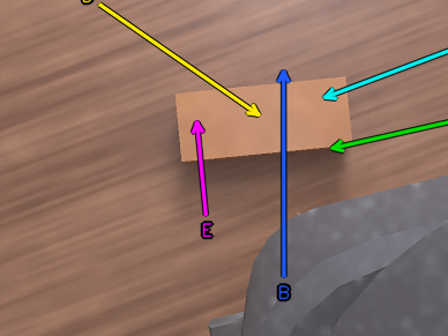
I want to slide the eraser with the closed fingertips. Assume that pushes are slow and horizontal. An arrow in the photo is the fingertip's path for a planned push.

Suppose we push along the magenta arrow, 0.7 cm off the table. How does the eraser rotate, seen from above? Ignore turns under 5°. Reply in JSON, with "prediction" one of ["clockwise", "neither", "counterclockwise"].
{"prediction": "clockwise"}

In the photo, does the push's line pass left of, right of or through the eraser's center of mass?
Left of it

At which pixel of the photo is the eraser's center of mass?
(263, 121)

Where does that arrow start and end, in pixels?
From (205, 214) to (197, 122)
